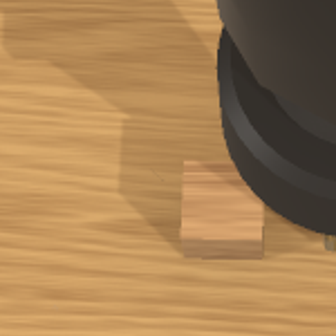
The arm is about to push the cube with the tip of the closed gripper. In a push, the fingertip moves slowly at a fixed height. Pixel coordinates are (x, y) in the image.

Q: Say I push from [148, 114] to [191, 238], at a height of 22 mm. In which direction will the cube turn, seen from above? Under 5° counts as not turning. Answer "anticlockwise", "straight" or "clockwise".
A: anticlockwise
